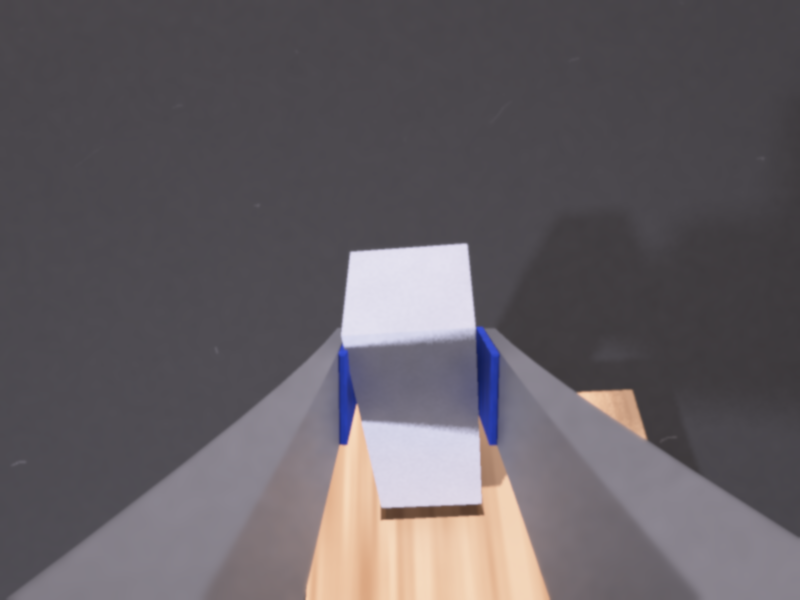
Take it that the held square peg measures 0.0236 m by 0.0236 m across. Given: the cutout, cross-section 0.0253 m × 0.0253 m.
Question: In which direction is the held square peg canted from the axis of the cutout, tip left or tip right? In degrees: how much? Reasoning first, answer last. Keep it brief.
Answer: Tip at (430, 462)
50 mm back along its center line: (412, 319)
If it were straight, that would be at (427, 340)
The difference has a component of 14.7 px left
At about 5.16 px/mm, that's 14.7 / 5.16 = 2.8 mm
Its rear end leans asin(2.8 / 50) = 3° that way, so its tip points right
Answer: 3° right

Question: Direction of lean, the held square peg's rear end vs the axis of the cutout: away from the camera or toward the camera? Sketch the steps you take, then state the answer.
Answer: If it were straight, the held square peg would be seen about 27° from end-on
It's seen about 33° from end-on
Its rear end leans 33 - 27 = 6° away from the camera, so its tip points toward the camera
Answer: Away

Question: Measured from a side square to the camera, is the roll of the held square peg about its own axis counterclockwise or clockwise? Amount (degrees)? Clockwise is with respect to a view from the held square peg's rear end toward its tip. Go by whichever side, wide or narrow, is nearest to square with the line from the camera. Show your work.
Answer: Across its tip, its midline runs from (383, 464) to (477, 460)
Square to the camera, that would run from (383, 468) to (477, 456)
So it's rolled about 5° clockwise
Answer: 5° clockwise

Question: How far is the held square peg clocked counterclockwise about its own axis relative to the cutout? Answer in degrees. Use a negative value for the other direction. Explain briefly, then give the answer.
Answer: Across its tip, its midline runs from (383, 464) to (477, 460)
Matched to the cutout, that would run from (383, 466) to (477, 458)
So it's rolled about 2° clockwise
Answer: -2

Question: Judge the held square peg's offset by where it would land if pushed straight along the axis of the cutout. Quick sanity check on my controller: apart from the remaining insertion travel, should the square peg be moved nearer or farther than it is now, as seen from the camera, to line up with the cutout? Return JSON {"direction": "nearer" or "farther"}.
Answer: {"direction": "farther"}

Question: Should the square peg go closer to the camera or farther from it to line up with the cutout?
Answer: Farther
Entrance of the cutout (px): (429, 469)
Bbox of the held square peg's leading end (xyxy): [381, 421, 481, 507]
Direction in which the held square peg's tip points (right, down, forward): [0.10, 0.73, 0.68]
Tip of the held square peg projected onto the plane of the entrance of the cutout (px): (430, 472)
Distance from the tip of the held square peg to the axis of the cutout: 0.9 mm
